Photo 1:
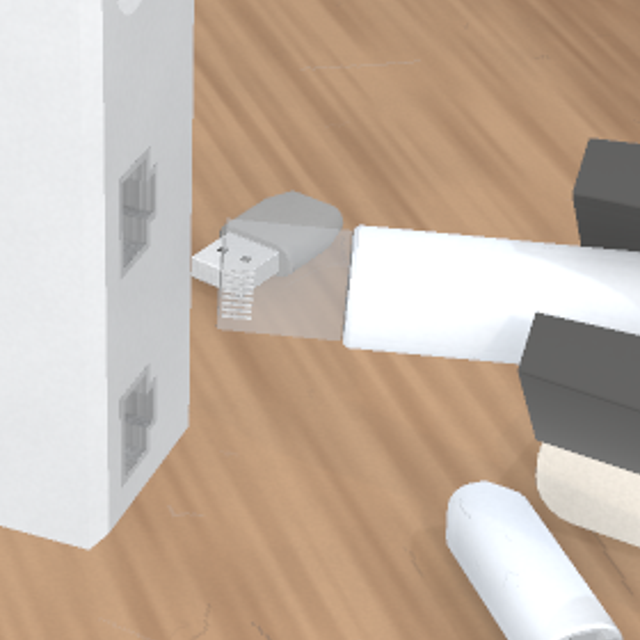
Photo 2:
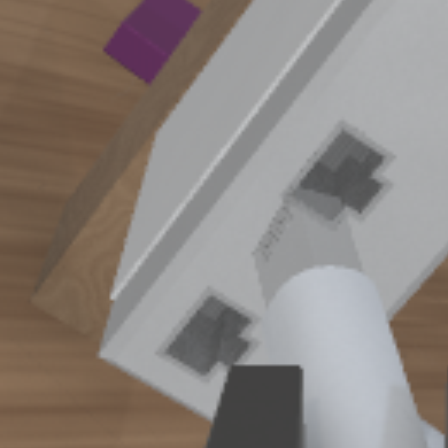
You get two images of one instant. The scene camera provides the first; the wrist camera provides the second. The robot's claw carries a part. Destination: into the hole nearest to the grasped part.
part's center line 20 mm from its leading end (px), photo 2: (327, 338)
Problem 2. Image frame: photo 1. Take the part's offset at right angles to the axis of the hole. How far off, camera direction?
1.4 mm too close to the camera.
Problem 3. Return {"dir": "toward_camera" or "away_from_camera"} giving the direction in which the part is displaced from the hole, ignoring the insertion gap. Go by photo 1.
{"dir": "toward_camera"}
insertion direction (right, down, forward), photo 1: [-0.93, -0.23, 0.28]
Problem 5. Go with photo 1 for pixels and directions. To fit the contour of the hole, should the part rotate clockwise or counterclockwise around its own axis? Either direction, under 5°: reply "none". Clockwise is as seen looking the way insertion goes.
clockwise
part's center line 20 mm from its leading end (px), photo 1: (390, 290)
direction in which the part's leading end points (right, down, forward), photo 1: [-1.00, -0.10, 0.00]
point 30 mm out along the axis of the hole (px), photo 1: (371, 267)
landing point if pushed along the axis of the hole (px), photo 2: (300, 178)
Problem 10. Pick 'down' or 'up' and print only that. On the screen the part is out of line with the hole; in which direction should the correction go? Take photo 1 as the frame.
up
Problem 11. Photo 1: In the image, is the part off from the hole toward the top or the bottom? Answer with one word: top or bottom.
bottom
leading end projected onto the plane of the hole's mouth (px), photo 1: (121, 251)
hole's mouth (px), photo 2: (337, 176)
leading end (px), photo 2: (295, 225)
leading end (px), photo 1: (220, 274)
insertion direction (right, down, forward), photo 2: [0.00, -0.55, 0.83]
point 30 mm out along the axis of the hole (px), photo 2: (331, 295)
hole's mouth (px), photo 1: (134, 213)
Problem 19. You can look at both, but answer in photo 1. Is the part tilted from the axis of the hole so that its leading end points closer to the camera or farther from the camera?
closer
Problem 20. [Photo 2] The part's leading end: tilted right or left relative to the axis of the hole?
left
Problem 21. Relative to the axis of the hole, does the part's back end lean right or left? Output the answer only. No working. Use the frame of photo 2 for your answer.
right
